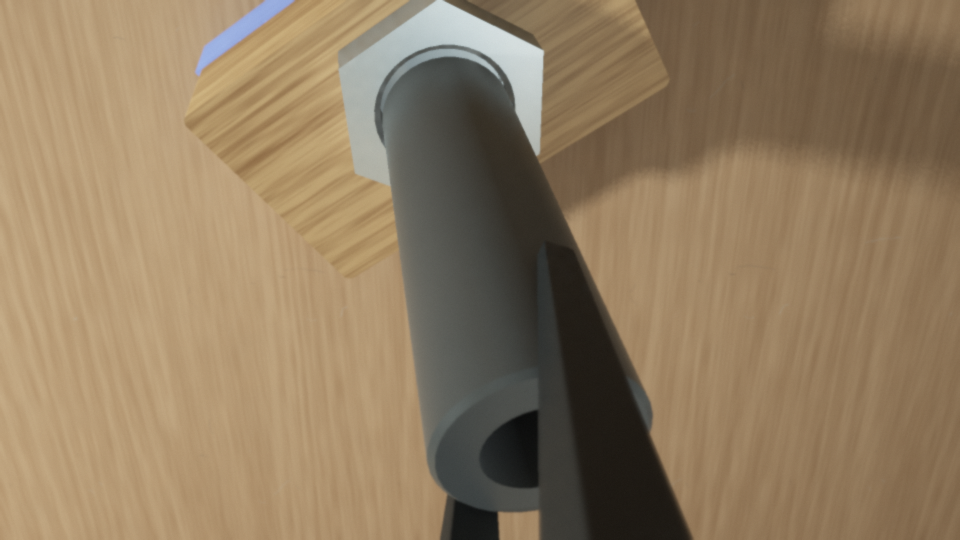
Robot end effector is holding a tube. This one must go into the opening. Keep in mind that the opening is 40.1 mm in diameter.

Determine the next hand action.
It's lined up and straight, so slide it straight in.
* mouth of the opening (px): x=445, y=114
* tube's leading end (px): x=447, y=119
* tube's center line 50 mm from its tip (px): x=473, y=210
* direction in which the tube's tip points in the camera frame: [-0.17, -0.62, 0.76]
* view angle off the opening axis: 27°
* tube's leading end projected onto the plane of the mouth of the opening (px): x=445, y=114
